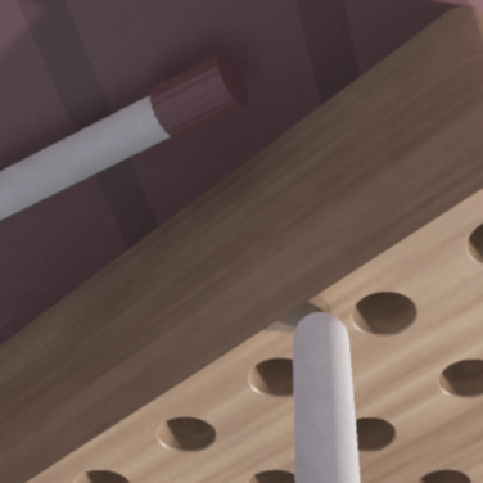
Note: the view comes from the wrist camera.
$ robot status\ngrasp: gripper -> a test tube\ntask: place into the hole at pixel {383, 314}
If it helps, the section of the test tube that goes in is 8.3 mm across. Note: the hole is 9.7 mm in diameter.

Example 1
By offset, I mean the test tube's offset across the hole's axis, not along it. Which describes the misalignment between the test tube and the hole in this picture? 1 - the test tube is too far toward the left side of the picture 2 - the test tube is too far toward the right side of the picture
1
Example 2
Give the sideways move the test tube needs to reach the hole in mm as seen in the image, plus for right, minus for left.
+9.8 mm
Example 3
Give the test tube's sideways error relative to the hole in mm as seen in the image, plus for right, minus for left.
-9.8 mm
